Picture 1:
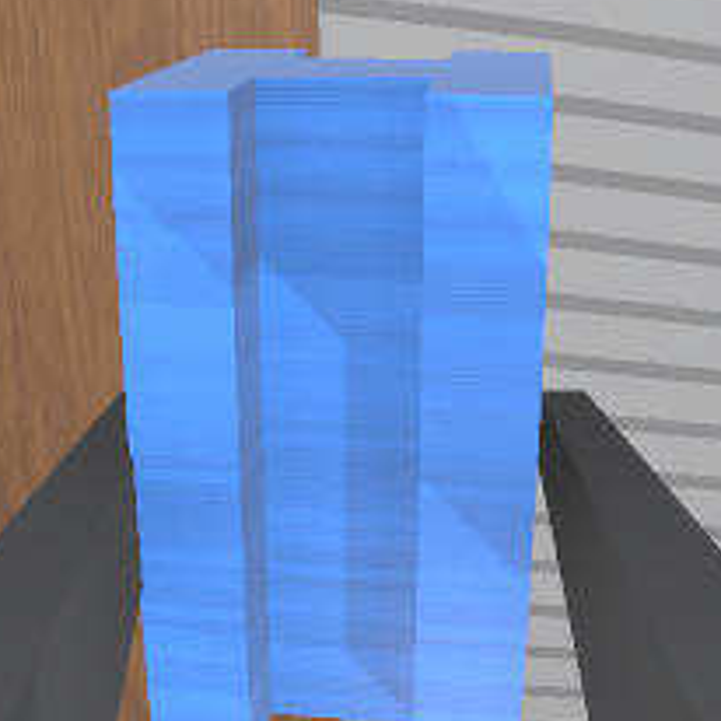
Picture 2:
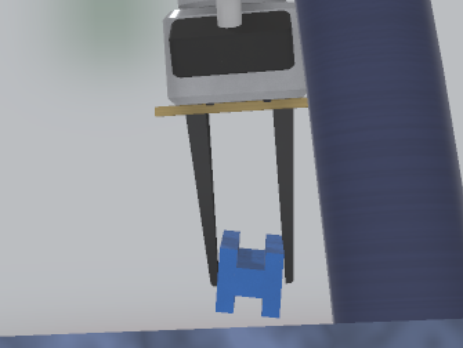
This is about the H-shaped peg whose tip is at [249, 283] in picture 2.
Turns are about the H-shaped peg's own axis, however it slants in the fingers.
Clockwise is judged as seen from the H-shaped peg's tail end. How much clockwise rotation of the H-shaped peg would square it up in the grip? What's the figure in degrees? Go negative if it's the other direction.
8.1
